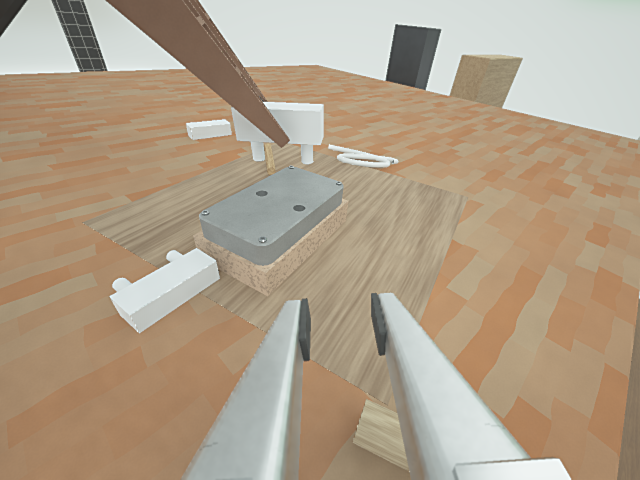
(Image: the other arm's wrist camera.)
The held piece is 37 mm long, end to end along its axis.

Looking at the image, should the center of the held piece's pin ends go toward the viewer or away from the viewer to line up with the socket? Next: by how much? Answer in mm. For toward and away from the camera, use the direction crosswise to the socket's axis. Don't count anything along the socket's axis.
8 mm toward
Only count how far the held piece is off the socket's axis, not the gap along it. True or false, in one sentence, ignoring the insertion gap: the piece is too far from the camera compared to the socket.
True, it is too far from the camera.
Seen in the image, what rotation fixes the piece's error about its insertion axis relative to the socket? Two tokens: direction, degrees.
clockwise 25
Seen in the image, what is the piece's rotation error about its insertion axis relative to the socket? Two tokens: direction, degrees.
anticlockwise 25
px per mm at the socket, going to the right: 1.3
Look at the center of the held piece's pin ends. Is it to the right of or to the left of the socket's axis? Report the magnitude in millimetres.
3 mm right
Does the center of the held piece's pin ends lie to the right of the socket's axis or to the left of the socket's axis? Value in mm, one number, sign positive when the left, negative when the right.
-3
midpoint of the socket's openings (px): [280, 200]
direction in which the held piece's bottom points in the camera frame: [-0.02, 0.79, 0.62]
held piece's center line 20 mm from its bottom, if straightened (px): [282, 132]
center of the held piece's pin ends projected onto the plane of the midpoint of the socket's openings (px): [283, 195]
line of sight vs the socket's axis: 60 deg
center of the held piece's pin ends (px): [283, 160]
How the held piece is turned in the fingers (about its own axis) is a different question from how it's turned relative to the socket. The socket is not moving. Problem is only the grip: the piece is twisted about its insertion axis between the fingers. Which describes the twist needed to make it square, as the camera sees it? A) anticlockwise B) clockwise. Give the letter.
A
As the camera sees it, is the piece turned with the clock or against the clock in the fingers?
with
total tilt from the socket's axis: 4 deg
